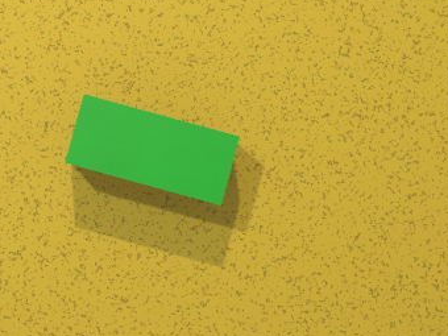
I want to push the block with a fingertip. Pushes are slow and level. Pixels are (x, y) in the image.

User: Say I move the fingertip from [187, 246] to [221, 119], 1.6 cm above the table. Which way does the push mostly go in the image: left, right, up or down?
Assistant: up

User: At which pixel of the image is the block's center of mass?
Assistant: [151, 149]

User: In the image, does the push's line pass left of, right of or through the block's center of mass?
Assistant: Right of it

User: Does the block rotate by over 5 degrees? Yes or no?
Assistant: Yes
